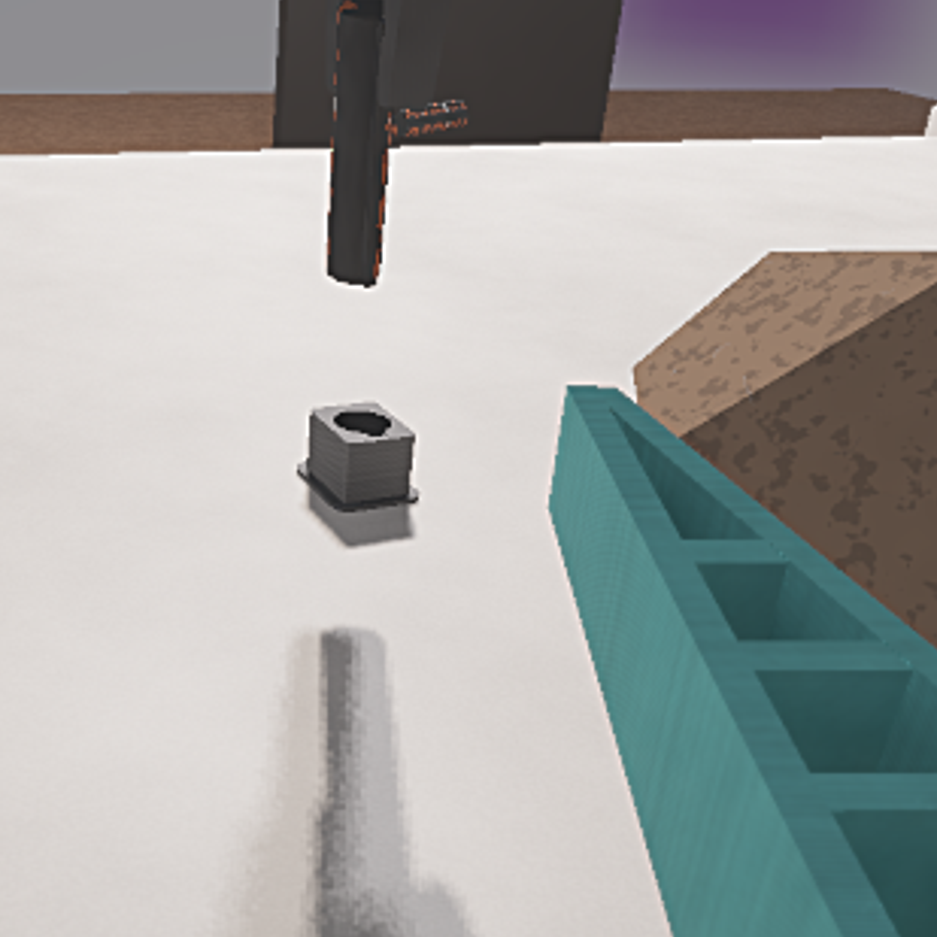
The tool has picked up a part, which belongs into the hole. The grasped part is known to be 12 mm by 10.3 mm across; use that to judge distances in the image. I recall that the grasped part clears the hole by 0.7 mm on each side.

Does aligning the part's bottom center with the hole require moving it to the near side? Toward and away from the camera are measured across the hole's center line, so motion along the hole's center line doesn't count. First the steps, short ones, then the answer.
Bottom at (352, 272), hole at (362, 421)
Gap along the axis ≈ 31.2 mm
Pushed straight in, it lands at (340, 426)
Its miss has a component of 6.2 px to the near side
Scale that way ≈ 1.93 px/mm
Offset = 6.2 / 1.93 = 3.2 mm
Final answer: no
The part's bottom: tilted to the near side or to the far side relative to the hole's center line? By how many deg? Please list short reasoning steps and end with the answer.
If it were straight, the part would be seen about 74° from end-on
It's seen about 62° from end-on
Its top leans 74 - 62 = 12° to the near side, so its bottom points to the far side
Final answer: 12° to the far side
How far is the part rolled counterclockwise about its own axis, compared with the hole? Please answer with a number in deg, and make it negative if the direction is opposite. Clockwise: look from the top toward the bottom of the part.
3
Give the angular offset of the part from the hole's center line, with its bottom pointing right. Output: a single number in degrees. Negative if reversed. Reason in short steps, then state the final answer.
Bottom at (352, 272)
30 mm back along its center line: (362, 117)
If it were straight, that would be at (366, 108)
The difference has a component of 2.4 px left
At about 5.71 px/mm, that's 2.4 / 5.71 = 0.4 mm
Its top leans asin(0.4 / 30) = 1° that way, so its bottom points right
Final answer: 1
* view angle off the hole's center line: 68°
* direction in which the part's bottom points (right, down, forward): [-0.02, 0.79, 0.61]
